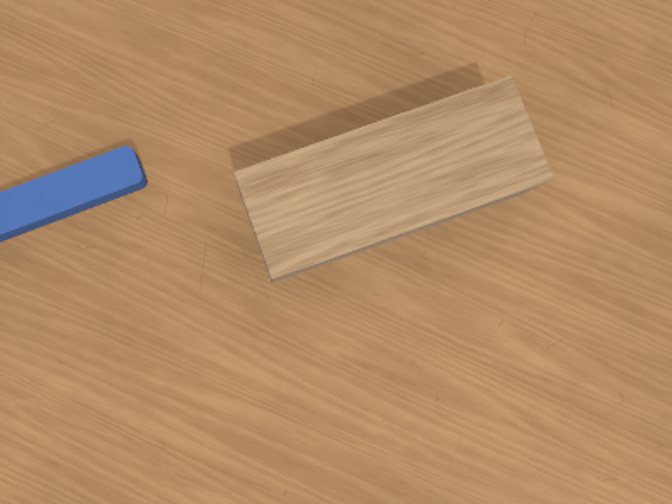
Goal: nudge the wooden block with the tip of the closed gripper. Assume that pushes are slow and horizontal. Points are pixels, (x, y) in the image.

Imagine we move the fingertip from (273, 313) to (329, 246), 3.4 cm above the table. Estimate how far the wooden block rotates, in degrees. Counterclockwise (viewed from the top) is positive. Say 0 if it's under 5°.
-12
